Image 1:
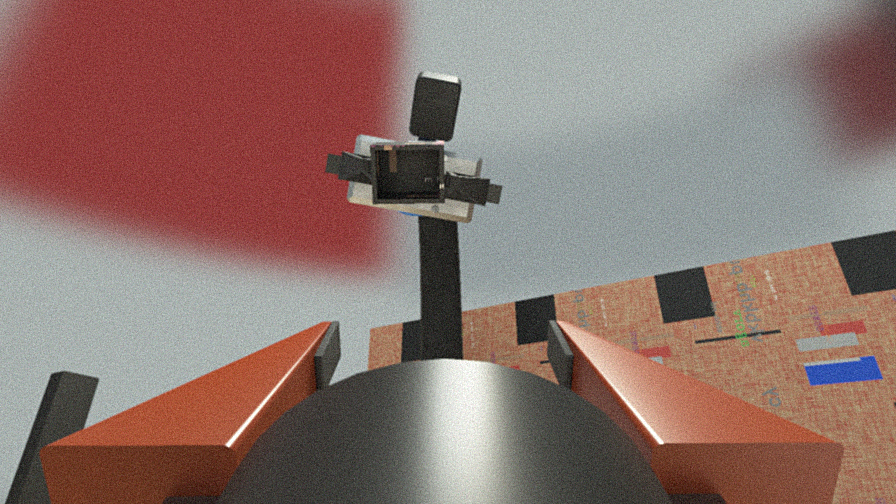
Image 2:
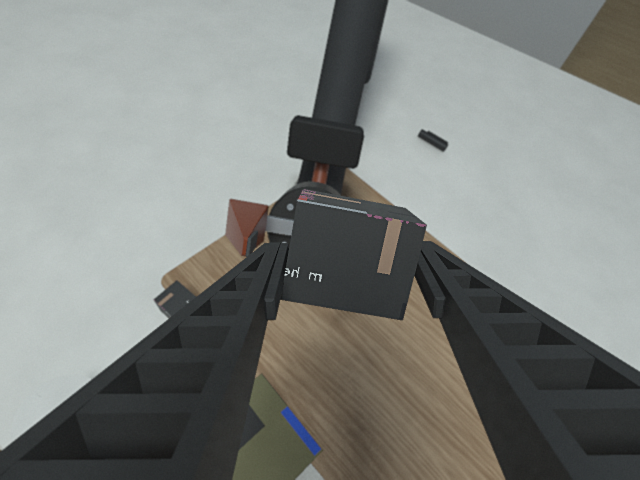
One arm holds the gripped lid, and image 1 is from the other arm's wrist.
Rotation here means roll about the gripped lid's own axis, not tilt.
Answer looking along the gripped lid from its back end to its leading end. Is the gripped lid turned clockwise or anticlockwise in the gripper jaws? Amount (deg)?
11 degrees clockwise
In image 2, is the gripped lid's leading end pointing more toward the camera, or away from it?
Away
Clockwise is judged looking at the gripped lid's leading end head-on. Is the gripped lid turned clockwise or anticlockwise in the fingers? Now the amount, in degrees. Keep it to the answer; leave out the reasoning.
11 degrees anticlockwise
